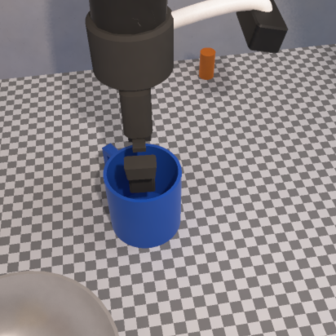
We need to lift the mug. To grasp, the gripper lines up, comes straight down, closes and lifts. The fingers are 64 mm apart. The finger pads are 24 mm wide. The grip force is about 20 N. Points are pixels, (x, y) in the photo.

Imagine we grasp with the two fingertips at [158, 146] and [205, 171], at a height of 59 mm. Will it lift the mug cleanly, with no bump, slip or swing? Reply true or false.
false
